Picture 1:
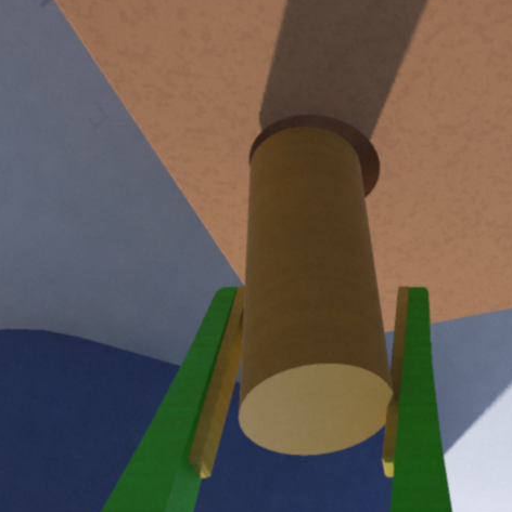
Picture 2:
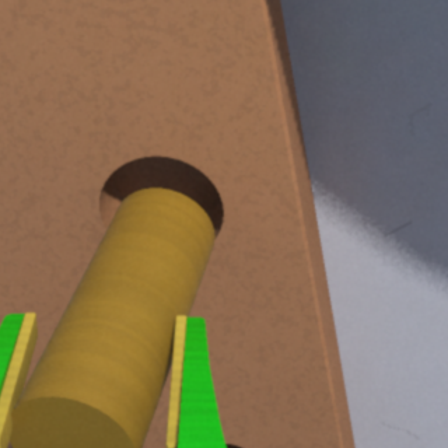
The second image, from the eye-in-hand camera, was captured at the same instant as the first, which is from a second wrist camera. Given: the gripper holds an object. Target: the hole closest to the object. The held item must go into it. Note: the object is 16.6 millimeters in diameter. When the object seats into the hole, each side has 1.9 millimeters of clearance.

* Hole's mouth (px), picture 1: [315, 166]
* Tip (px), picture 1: [306, 171]
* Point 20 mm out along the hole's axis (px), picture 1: [303, 258]
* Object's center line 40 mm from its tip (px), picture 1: [316, 382]
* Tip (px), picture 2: [164, 231]
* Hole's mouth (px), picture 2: [161, 210]
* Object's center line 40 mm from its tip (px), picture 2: [82, 420]
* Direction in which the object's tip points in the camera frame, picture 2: [0.21, -0.53, 0.82]
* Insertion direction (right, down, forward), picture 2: [0.09, -0.50, 0.86]
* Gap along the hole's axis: 3.2 mm
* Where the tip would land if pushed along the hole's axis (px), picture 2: [167, 219]
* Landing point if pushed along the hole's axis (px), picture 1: [307, 158]

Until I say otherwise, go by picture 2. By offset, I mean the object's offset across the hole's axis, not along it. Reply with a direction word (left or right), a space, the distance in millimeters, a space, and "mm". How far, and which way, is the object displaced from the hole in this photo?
right 1.3 mm

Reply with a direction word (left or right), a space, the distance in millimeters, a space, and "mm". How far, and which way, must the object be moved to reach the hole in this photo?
left 1.3 mm

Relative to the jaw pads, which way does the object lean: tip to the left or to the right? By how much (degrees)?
Right, 12°

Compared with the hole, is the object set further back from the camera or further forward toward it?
Further back

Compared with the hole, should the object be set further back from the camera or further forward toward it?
Further forward

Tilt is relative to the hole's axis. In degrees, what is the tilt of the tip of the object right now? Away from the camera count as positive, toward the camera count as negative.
-4°

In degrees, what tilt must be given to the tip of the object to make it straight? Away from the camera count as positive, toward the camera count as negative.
+4°
